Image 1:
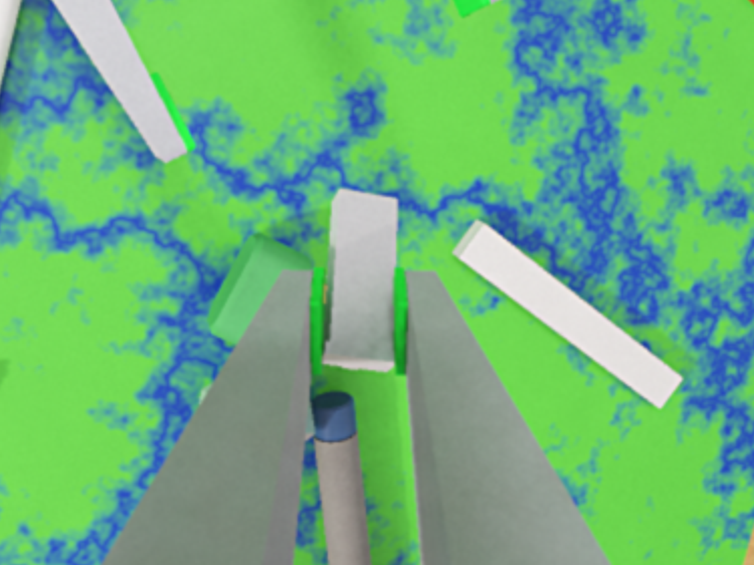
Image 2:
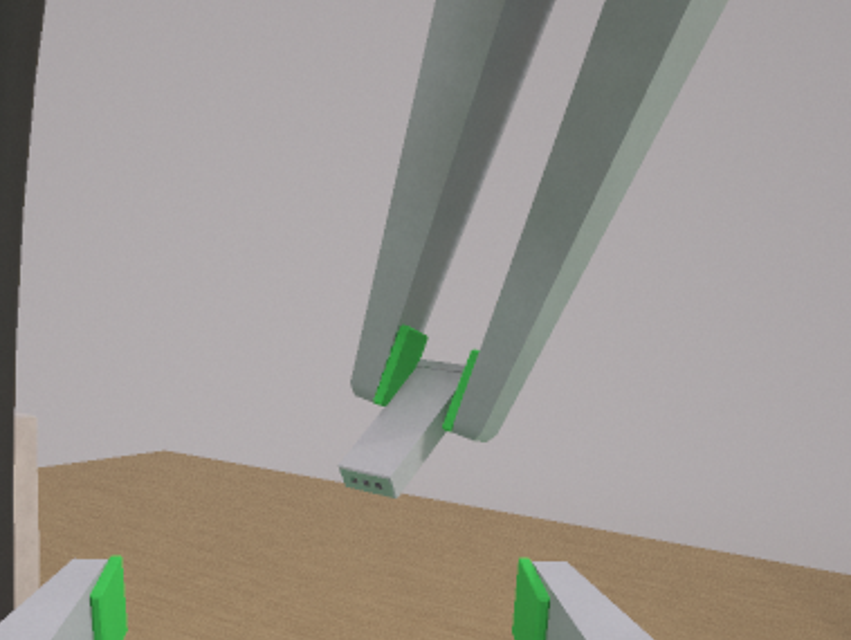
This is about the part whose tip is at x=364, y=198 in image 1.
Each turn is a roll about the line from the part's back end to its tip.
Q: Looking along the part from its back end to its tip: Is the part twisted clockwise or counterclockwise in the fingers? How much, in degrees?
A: 17° clockwise

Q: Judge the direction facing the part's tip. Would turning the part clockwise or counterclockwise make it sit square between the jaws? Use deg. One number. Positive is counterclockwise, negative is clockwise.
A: -17

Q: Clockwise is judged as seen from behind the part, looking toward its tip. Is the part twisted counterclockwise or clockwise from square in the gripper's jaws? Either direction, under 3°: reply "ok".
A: Clockwise

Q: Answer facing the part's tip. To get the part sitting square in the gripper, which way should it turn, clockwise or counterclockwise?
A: Clockwise
